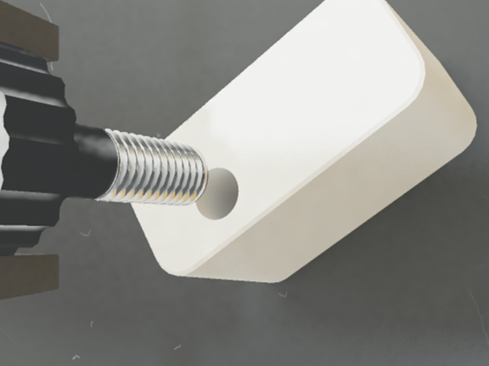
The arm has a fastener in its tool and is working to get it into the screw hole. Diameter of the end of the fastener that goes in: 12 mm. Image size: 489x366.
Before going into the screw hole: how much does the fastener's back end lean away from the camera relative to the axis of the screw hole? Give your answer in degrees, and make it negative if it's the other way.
-1.5
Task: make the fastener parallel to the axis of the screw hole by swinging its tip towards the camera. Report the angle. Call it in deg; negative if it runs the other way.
1.5
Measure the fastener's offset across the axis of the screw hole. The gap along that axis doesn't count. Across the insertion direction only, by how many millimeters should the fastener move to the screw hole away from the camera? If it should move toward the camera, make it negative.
+11 mm
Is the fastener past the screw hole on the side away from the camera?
No
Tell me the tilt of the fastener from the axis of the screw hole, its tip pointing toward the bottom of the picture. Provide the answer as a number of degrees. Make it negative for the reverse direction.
-5.6
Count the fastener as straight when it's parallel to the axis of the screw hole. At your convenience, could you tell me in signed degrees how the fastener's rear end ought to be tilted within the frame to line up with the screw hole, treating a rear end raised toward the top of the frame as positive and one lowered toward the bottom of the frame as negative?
+5.6°
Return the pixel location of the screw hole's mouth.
(216, 193)
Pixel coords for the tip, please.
(184, 175)
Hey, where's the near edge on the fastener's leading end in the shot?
(208, 182)
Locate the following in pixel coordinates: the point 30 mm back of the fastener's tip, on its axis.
(54, 158)
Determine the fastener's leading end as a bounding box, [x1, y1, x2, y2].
[161, 145, 209, 205]
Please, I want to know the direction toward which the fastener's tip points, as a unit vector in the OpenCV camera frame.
[0.42, 0.00, 0.91]
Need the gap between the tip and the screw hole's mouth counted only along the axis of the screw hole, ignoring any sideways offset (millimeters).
25 mm
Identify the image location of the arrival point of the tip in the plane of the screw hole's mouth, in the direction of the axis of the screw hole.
(255, 195)
